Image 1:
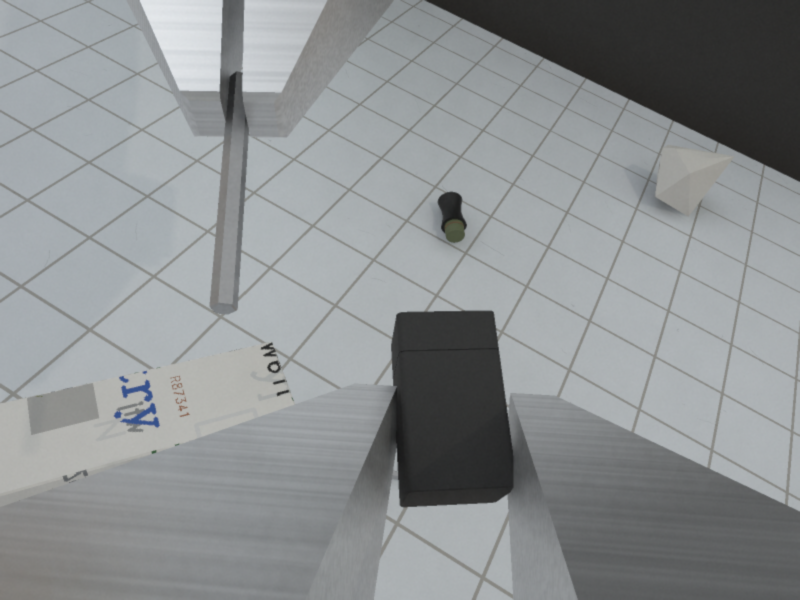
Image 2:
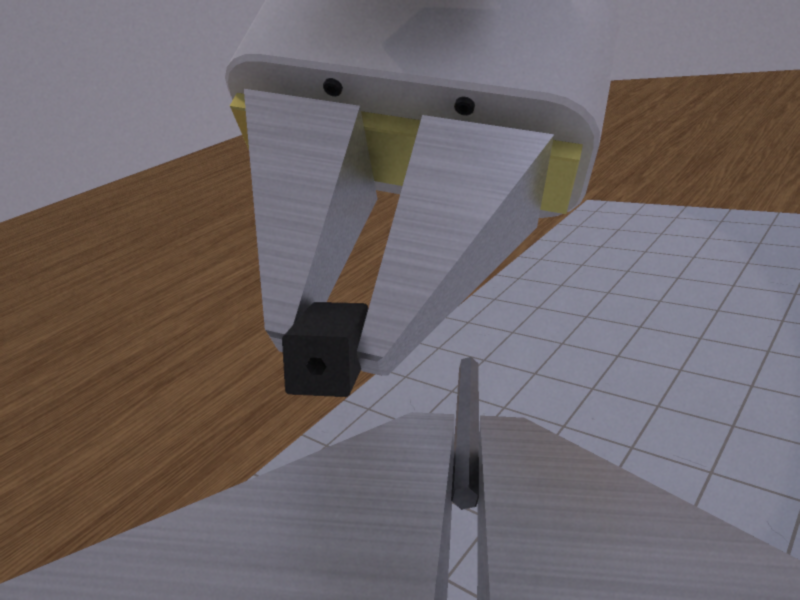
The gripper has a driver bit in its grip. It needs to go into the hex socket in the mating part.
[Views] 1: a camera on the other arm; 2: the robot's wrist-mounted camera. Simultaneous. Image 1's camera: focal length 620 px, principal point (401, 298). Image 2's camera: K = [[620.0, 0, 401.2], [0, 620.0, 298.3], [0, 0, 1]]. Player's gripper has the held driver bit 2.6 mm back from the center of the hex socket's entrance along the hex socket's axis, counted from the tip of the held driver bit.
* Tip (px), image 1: (223, 309)
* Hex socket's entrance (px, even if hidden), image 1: (439, 330)
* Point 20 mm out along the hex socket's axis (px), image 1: (429, 216)
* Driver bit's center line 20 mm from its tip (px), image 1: (232, 193)
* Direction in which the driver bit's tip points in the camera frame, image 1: [0.06, 0.90, -0.44]
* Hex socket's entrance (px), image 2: (316, 366)
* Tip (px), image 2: (468, 365)
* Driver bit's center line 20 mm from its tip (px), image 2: (467, 411)
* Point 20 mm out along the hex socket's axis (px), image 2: (288, 410)
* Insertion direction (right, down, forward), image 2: [0.11, -0.28, 0.95]
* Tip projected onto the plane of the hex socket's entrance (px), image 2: (468, 360)
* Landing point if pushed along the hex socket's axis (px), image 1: (222, 327)
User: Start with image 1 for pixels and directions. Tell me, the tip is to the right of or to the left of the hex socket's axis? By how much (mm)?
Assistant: 31 mm left
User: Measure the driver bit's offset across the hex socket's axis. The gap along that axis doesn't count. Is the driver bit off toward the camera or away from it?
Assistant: toward
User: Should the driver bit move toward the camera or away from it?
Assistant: away
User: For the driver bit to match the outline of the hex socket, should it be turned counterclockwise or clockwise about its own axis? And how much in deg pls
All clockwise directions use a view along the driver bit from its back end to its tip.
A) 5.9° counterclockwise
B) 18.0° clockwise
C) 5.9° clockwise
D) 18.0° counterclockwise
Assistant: B
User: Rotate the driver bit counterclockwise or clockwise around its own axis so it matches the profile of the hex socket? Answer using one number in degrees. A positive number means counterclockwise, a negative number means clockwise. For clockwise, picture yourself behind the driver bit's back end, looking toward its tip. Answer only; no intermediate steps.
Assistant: -18.0
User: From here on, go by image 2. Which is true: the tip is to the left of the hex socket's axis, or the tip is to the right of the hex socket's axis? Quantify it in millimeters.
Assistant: 29 mm right
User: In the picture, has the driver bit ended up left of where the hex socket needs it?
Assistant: No
